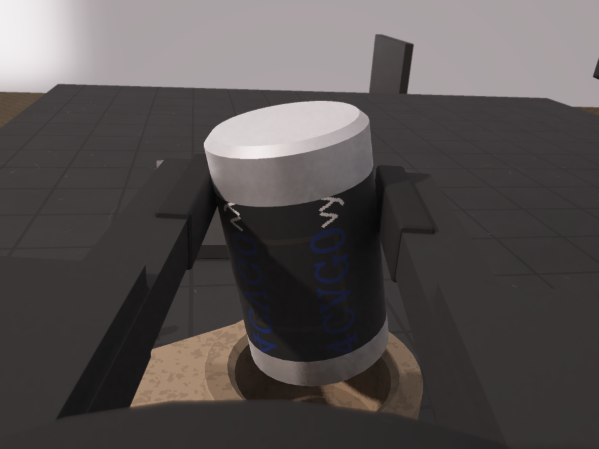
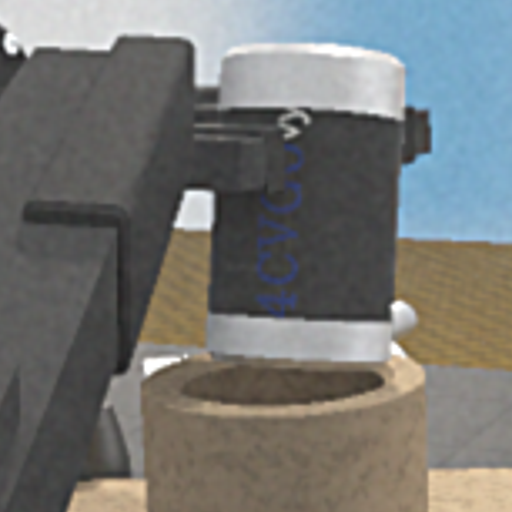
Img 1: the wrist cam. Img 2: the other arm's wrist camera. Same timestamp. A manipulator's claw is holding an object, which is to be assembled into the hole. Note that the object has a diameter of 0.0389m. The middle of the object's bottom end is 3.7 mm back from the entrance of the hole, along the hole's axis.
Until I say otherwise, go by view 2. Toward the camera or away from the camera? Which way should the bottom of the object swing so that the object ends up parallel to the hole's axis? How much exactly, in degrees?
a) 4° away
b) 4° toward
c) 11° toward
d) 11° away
d
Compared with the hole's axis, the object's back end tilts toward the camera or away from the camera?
away
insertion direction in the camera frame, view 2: [0.03, 0.99, 0.17]
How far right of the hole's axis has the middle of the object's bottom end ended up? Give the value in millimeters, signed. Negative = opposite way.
+3.1
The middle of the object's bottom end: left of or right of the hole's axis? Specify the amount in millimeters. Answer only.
right, 3.1 mm
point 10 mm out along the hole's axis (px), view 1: [316, 334]
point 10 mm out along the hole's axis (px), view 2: [281, 330]
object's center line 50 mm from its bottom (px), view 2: [310, 124]
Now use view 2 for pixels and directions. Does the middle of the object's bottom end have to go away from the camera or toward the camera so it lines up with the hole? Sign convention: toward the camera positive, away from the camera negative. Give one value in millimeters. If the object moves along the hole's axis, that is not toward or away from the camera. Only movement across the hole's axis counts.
-4.4
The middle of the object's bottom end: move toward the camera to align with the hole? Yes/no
no
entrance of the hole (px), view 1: [313, 364]
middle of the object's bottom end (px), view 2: [297, 363]
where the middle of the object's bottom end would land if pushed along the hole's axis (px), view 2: [298, 380]
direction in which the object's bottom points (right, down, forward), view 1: [0.14, 0.89, 0.43]
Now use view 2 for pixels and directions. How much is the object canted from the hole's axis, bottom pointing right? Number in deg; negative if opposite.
-5
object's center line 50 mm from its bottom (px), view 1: [293, 179]
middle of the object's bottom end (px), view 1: [319, 342]
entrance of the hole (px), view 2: [283, 376]
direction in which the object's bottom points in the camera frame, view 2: [-0.05, 1.00, -0.02]
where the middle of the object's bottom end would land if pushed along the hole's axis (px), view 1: [319, 353]
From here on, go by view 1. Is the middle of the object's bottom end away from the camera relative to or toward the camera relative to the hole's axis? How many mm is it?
away, 5.2 mm
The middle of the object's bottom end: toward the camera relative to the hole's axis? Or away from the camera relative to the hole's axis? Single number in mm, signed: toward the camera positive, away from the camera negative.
-5.2
